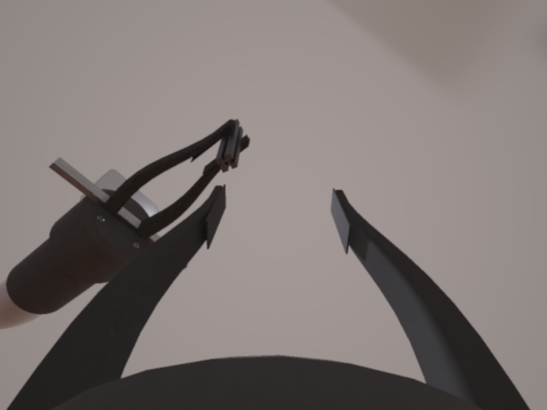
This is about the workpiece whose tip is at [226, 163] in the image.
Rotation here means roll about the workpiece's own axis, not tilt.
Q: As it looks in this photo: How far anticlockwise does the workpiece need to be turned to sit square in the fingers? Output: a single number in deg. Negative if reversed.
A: +15
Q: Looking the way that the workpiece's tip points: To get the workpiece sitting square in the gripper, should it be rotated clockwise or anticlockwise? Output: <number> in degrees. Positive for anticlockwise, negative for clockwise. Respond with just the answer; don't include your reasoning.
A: -15
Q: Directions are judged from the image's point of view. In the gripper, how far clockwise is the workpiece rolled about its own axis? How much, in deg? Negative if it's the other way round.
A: +15
